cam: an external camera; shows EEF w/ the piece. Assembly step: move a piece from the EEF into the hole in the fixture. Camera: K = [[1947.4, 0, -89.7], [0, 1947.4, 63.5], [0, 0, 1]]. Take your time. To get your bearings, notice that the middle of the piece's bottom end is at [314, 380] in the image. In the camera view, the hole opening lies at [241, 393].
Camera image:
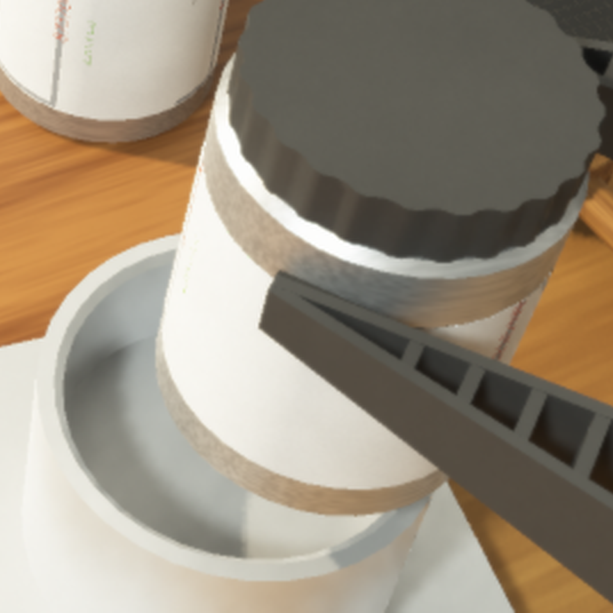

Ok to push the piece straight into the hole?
Not yet. Tilt the piece's top 3 deg nearer to the camera, pivoting on its lower end. Move the piece 13.3 mm to the left. Then guide it straight in.
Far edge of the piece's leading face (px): [342, 270]
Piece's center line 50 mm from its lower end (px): [370, 219]
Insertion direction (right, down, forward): [-0.01, 0.68, 0.74]
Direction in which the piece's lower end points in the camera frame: [-0.06, 0.70, 0.71]
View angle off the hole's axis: 34 deg
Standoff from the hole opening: 14.9 mm
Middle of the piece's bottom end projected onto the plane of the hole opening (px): [302, 421]
